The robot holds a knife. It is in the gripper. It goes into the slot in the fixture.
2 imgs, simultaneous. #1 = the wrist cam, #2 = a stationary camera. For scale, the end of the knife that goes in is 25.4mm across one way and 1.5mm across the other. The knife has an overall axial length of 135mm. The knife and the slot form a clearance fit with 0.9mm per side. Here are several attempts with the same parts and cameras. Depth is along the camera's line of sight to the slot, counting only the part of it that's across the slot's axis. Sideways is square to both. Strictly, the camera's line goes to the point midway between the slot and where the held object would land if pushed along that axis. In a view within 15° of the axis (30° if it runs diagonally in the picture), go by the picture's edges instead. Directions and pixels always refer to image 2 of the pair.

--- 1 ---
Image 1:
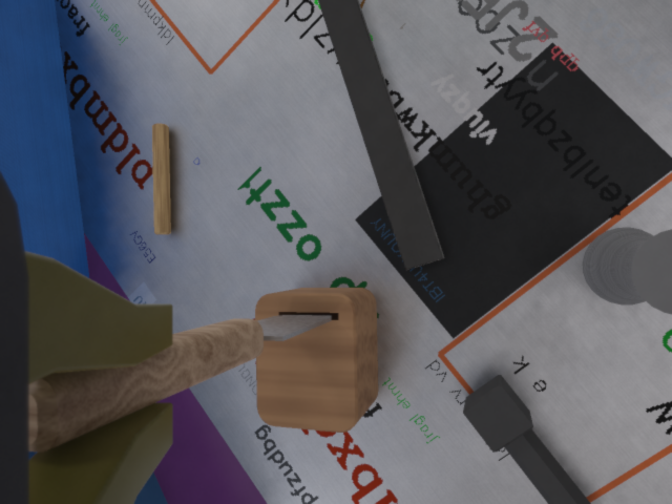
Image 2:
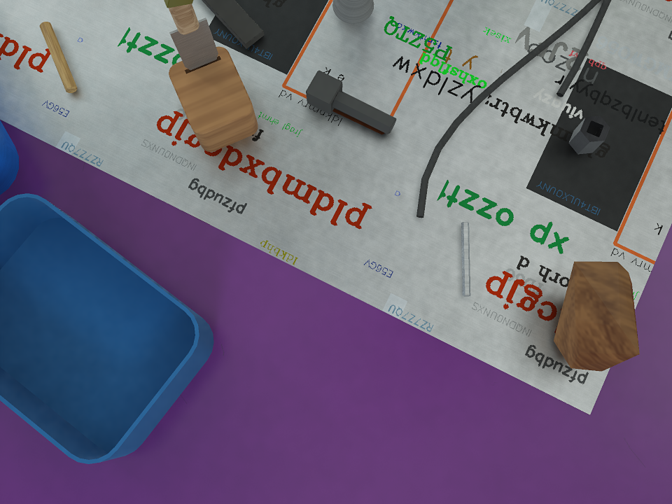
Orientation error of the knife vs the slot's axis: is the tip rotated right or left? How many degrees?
0.1 degrees right

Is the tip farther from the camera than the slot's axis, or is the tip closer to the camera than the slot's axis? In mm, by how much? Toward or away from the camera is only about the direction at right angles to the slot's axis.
0.0 mm

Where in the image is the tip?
(203, 64)

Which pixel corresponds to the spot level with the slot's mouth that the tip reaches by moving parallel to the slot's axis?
(203, 64)

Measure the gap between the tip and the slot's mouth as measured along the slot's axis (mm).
0.2

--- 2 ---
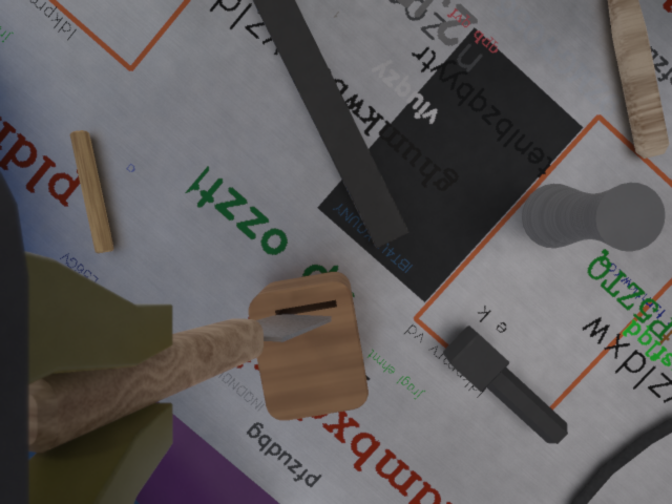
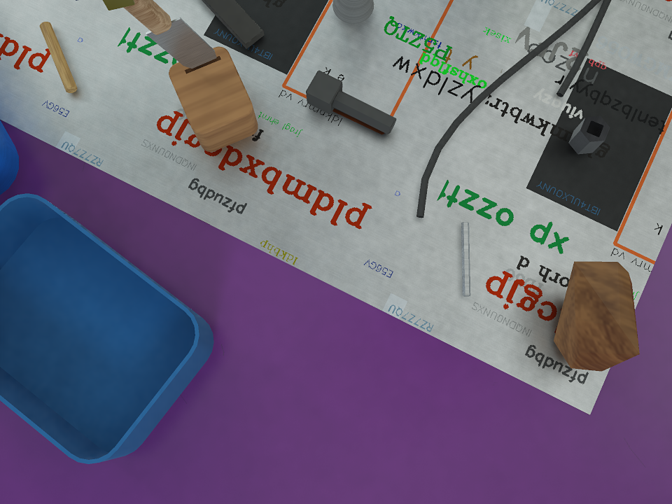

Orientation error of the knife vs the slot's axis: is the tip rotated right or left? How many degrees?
16.7 degrees right

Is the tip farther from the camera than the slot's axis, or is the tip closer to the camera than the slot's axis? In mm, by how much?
2.2 mm closer

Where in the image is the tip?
(204, 62)

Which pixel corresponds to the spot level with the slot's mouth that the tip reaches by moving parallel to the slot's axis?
(205, 66)

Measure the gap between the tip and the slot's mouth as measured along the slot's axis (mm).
6.1

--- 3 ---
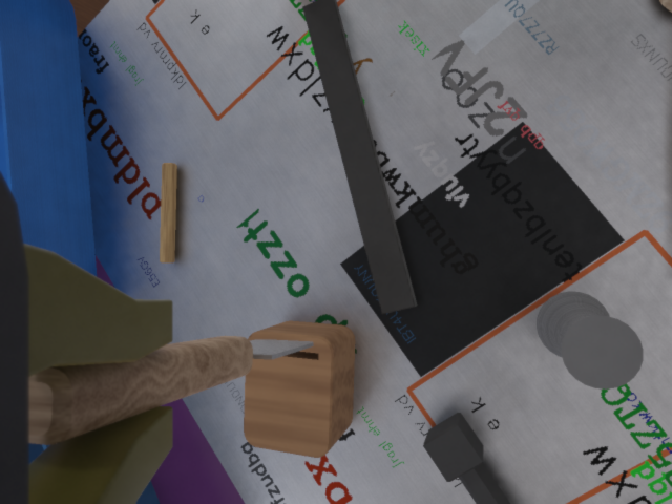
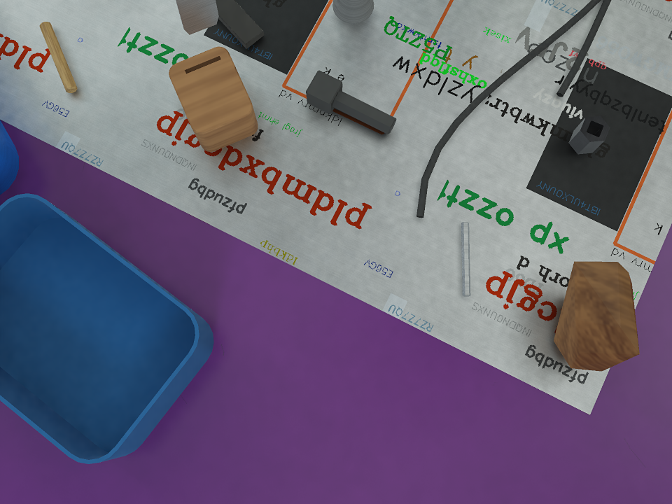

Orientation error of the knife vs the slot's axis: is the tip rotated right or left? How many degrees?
4.0 degrees left

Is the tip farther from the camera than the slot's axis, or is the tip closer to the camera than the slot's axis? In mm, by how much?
11.8 mm farther

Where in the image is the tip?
(202, 29)

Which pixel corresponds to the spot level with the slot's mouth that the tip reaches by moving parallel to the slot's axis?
(209, 46)

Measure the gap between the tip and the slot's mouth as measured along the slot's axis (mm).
25.2
